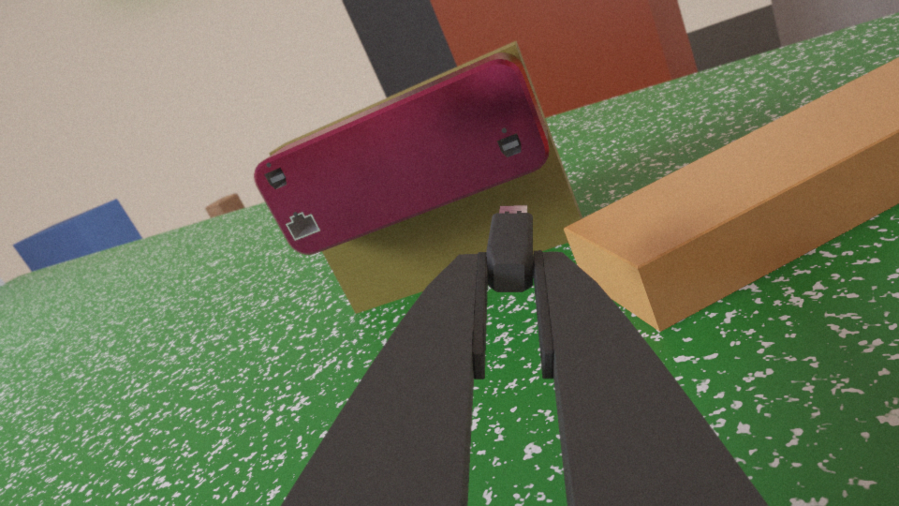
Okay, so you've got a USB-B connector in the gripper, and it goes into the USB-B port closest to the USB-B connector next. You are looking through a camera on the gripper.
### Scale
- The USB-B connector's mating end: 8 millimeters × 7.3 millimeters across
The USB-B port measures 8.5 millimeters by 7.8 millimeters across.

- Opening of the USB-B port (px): (510, 146)
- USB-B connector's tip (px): (513, 217)
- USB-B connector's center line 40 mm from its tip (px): (509, 275)
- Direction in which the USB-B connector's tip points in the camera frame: [0.13, -0.39, 0.91]
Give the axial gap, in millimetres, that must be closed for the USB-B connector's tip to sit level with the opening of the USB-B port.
Unclear from nearly end-on: probably 56 to 81 mm. A look from the side would settle it.
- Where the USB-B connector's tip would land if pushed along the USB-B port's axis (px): (518, 161)
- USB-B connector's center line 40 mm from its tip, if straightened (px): (509, 275)
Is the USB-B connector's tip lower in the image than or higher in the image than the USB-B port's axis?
Lower
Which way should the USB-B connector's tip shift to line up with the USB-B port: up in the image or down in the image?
Up
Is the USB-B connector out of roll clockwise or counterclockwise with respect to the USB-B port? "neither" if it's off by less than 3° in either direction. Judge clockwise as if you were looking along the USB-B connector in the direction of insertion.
Clockwise
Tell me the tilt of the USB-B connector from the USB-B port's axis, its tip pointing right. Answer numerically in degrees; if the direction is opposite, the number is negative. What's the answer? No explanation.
0.0
